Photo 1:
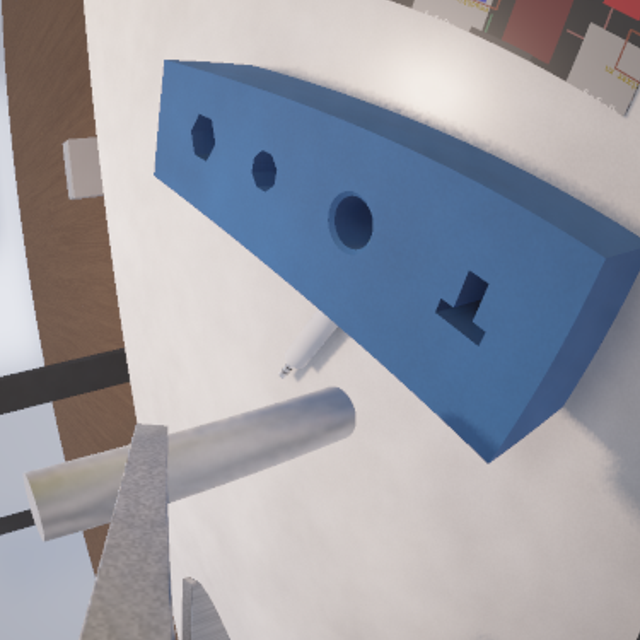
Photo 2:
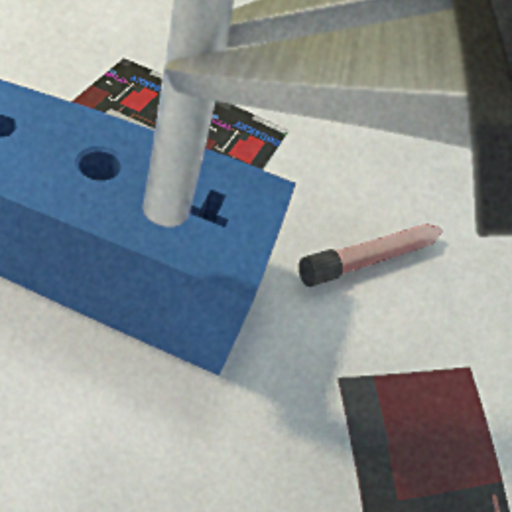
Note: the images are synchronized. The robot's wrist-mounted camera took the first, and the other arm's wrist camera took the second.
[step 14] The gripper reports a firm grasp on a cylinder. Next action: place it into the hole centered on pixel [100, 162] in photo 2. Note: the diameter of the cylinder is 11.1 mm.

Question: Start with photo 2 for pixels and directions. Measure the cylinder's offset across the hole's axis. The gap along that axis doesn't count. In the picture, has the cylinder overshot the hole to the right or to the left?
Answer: It has overshot to the right.
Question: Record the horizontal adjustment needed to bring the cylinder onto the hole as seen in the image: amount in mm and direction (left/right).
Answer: 18.7 mm left
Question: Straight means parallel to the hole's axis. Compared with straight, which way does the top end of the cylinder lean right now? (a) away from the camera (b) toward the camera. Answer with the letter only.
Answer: a
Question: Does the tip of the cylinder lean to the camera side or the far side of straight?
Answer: It leans to the camera side, by 2°.
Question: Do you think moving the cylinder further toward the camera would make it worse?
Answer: Yes
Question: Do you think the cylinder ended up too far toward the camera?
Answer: Yes
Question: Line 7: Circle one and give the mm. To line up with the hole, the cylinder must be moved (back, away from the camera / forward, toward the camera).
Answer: Back, away from the camera, 34.7 mm
